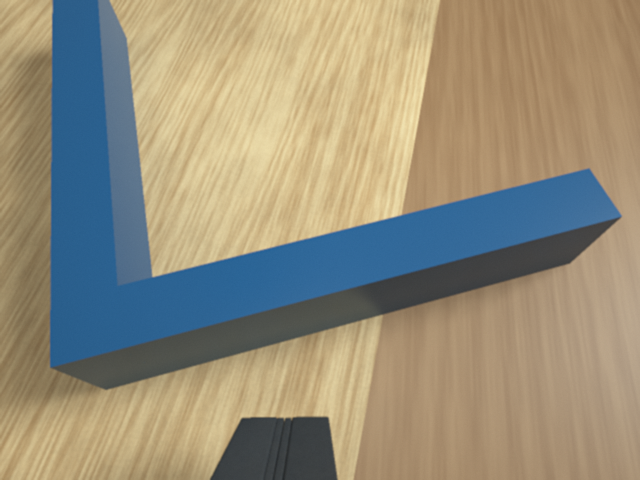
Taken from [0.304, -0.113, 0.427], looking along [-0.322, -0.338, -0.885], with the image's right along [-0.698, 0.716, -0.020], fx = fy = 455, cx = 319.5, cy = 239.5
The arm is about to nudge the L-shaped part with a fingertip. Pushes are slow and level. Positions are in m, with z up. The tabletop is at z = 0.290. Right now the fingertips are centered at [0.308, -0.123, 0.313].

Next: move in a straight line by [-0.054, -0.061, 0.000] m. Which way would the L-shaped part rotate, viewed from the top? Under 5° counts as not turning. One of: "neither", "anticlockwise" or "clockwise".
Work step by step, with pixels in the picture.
The push goes from [285, 455] to [276, 166].
In the picture, it goes mostly up.
The center of mass is at [215, 202]. Projected to the push's height, it's at [209, 188].
The push's line passes right of the center of mass.
Pushing up, right of the center of mass, turns it counterclockwise.
Answer: anticlockwise

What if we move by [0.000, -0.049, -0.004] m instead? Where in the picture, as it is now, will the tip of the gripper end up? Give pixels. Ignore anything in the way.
[162, 316]

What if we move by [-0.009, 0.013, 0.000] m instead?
[353, 467]

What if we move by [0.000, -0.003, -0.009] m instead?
[281, 448]
